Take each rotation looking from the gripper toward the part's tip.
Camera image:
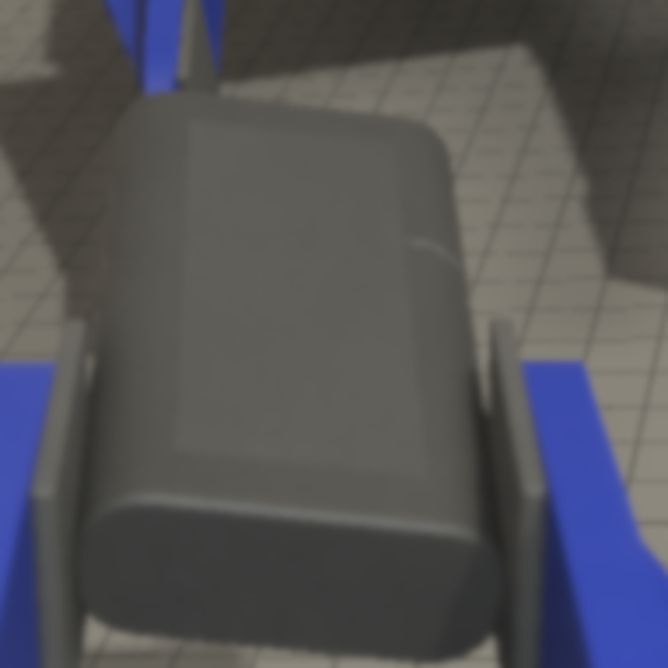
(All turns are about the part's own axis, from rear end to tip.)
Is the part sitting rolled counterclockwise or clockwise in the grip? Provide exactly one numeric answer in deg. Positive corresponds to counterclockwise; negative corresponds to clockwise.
-8

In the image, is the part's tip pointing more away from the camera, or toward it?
Away
